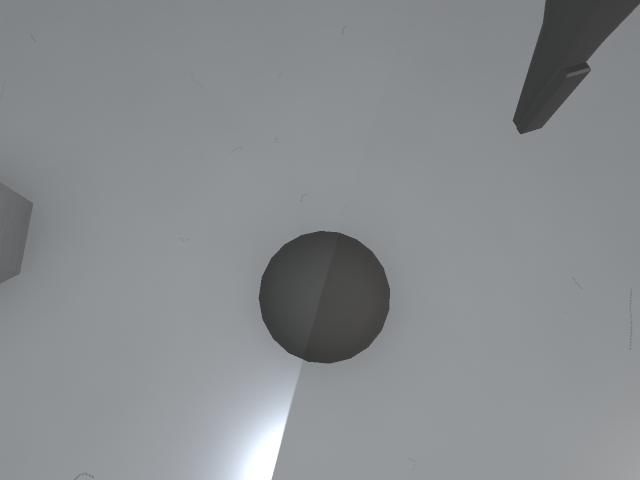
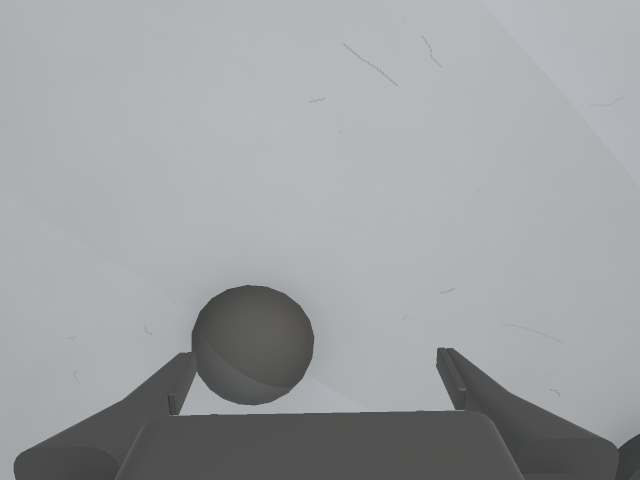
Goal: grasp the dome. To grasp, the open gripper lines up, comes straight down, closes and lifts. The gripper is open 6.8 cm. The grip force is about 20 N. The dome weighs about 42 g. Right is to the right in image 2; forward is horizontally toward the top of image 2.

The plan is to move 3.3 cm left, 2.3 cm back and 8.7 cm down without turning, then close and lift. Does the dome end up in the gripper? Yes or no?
No

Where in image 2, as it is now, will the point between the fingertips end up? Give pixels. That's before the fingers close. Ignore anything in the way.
(246, 304)
